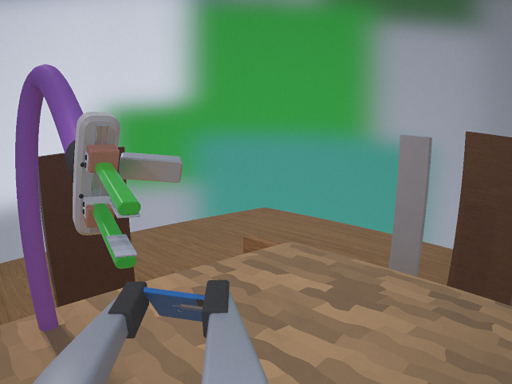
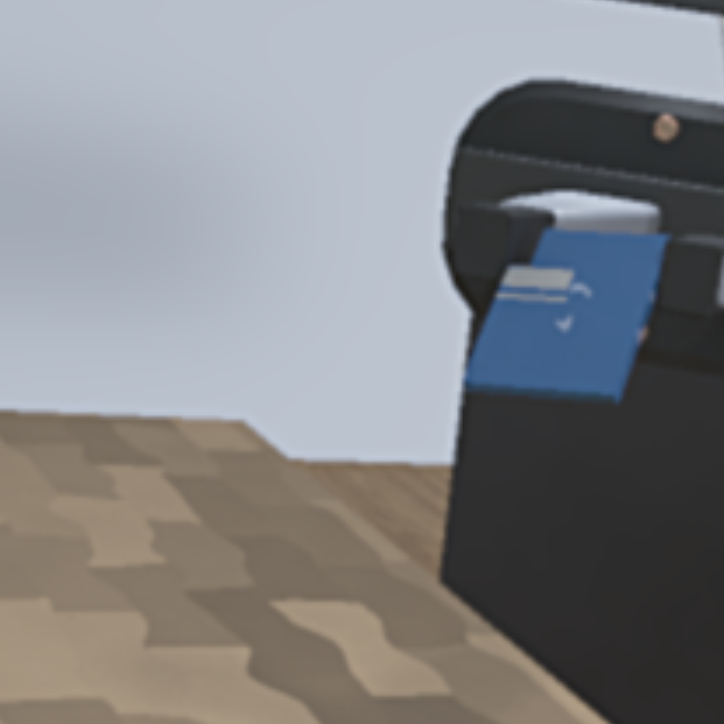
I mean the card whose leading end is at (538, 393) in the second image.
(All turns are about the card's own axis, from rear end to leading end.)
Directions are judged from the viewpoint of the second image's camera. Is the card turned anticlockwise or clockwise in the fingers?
Anticlockwise
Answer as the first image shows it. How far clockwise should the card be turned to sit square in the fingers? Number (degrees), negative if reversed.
-9
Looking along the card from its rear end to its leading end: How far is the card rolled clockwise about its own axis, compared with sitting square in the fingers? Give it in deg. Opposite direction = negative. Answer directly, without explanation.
+9
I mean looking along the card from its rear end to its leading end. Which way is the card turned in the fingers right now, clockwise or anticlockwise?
Clockwise
